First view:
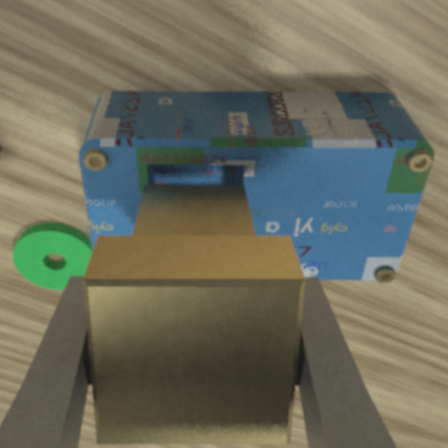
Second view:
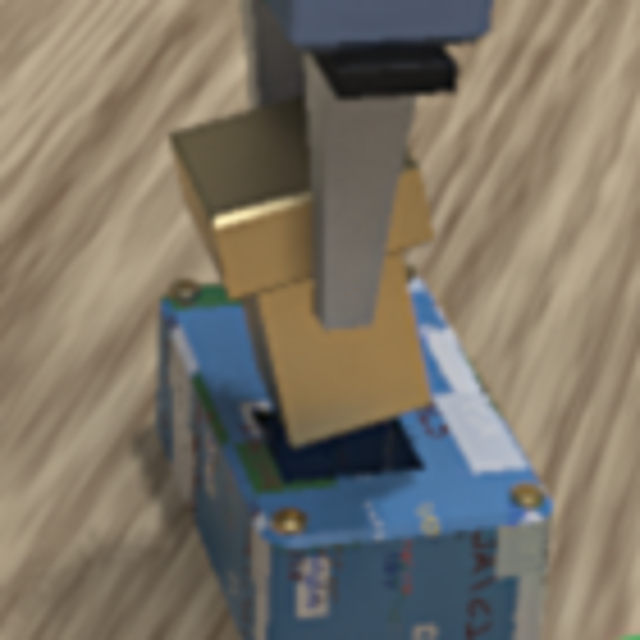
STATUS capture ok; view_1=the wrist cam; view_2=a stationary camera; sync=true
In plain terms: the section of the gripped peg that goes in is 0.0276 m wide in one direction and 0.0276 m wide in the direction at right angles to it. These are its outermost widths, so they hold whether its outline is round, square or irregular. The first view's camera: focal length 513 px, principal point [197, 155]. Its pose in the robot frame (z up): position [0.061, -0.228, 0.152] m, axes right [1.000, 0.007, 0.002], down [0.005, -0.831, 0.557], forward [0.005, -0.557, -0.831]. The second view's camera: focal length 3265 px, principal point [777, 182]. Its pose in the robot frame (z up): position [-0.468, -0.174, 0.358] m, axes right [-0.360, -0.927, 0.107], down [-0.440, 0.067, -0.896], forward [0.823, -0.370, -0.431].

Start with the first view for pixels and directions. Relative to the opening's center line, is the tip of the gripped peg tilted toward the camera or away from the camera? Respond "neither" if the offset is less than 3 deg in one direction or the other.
away

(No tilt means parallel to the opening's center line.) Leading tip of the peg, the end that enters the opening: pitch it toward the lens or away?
Toward the lens

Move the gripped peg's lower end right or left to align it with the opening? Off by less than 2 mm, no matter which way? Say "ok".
ok

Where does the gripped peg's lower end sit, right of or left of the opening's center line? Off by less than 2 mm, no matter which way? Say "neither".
neither

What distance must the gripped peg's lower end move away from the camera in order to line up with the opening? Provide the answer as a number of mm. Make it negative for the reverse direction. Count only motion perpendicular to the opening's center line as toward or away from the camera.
-1.0

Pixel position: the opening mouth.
[195, 202]

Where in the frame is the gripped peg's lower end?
[194, 228]

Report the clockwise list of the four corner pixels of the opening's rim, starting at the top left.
[146, 164], [244, 164], [239, 237], [151, 236]

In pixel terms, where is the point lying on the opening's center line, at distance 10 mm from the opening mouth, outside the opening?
[195, 224]

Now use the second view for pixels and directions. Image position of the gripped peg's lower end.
[345, 394]

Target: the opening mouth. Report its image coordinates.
[337, 439]

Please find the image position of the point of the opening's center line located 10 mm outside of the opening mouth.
[339, 394]

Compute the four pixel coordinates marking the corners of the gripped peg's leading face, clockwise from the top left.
[266, 381], [391, 344], [426, 407], [297, 446]

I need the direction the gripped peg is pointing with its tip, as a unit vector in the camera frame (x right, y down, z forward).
[0.11, 0.86, 0.50]

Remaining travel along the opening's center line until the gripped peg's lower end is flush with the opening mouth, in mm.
10.2 mm

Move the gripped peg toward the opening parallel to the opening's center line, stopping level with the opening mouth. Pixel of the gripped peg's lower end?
[342, 440]

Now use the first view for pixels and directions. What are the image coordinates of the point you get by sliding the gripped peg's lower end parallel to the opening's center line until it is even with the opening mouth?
[194, 205]
